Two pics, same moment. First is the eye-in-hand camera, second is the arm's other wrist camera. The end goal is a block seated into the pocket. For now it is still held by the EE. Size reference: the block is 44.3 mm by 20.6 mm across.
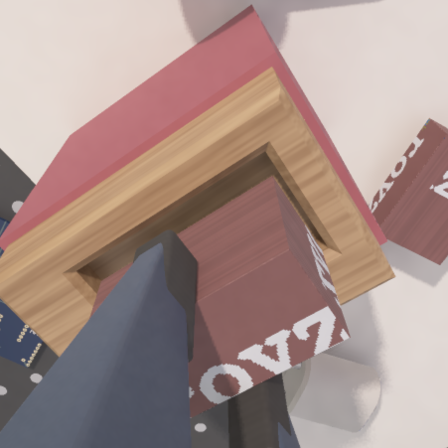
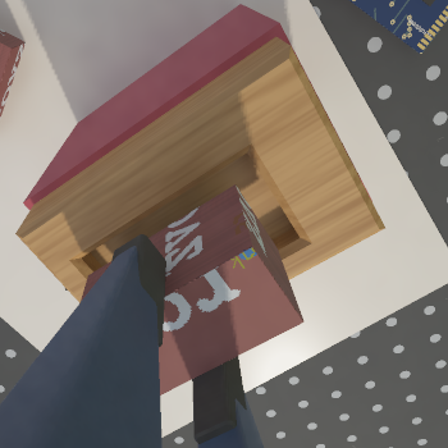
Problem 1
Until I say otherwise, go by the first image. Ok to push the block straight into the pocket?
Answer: Yes. It's lined up and straight, so guide it straight in.
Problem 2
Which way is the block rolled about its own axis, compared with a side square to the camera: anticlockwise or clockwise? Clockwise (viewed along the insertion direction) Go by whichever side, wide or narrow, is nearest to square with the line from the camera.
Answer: Anticlockwise
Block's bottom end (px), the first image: x=210, y=265
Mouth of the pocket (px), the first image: x=200, y=264
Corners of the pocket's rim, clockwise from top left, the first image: x=74, y=275, x=266, y=154, x=330, y=252, x=147, y=354
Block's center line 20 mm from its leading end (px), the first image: x=209, y=317
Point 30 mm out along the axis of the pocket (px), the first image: x=198, y=345
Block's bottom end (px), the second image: x=181, y=261
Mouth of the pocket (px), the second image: x=189, y=251
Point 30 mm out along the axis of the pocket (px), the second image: x=192, y=319
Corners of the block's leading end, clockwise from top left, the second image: x=88, y=275, x=235, y=183, x=277, y=248, x=135, y=328
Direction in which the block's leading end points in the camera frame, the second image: [0.00, -0.50, 0.87]
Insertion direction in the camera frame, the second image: [0.00, -0.50, 0.87]
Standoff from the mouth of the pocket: 3 mm
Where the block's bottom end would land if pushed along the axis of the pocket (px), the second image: x=181, y=256
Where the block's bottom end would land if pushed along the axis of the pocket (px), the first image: x=210, y=258
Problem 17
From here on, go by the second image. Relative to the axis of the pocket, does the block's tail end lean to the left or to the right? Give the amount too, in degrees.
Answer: 0 degrees
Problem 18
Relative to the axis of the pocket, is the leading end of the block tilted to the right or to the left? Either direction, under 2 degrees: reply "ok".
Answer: ok
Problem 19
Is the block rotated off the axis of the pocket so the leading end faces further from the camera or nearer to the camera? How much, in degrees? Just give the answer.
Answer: 0 degrees
